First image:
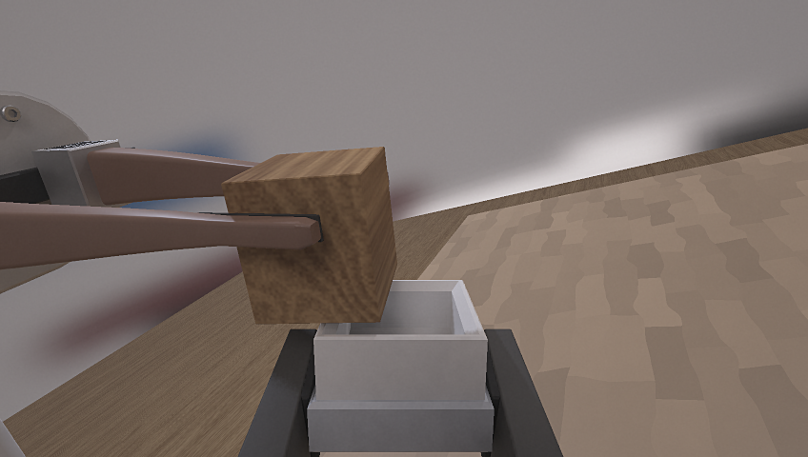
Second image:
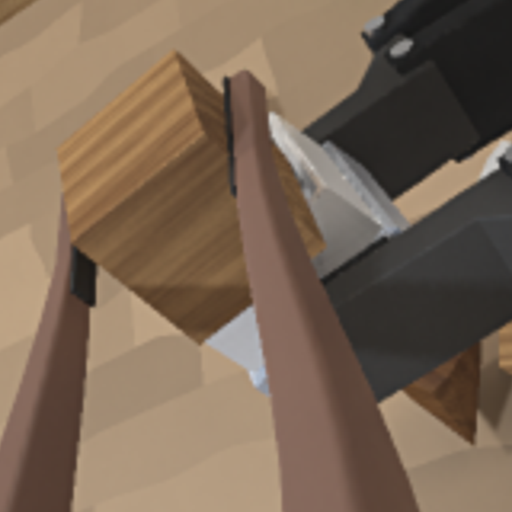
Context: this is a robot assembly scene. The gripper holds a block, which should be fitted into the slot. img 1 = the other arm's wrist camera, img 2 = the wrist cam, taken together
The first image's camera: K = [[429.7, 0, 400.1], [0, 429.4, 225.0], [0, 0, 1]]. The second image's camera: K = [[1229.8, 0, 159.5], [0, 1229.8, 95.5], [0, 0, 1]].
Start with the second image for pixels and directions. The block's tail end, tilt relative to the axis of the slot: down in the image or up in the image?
up

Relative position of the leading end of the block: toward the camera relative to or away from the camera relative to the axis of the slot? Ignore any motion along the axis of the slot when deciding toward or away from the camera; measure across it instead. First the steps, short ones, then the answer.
The second image: leading end at (245, 247), slot at (235, 216)
The first image: leading end at (334, 291), slot at (400, 303)
Let g be the gap along the axis, d the offset away from the second image's camera, and s the offset downward in the second image
s ≈ 3.2 mm
In the second image it looks -3.9 mm out along the axis: 0.89 g + 0.46 d = -3.9
In the first image it looks -14.6 mm across the axis (right is positive): 0.97 d - 0.24 s = -14.6
Solving: g = 3.0 mm, d = -14.3 mm
So: toward

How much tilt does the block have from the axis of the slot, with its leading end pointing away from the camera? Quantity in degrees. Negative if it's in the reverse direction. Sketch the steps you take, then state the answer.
Leading end at (245, 247)
20 mm back along its center line: (163, 175)
If it were straight, that would be at (148, 182)
The difference has a component of 6.5 px toward the camera
At about 2.6 px/mm, that's 6.5 / 2.6 = 2.5 mm
Its tail end leans asin(2.5 / 20) = 7° that way, so its leading end points away from the camera
So: 7

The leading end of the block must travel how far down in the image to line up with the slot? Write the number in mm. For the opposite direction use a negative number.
-3.2

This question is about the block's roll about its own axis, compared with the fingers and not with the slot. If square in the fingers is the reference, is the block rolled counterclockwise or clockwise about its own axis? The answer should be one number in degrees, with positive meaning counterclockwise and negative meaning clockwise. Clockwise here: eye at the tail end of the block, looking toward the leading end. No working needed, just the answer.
12

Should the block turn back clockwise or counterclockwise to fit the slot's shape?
counterclockwise

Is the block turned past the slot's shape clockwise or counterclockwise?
clockwise
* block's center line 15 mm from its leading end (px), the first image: (323, 228)
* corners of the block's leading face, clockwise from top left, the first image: (299, 268), (397, 265), (380, 323), (255, 324)
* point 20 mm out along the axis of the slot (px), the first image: (400, 215)
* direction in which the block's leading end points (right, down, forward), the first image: [0.10, 0.94, 0.34]
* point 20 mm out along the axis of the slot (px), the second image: (145, 155)
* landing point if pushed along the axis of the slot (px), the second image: (258, 256)
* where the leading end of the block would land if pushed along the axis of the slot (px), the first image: (334, 304)
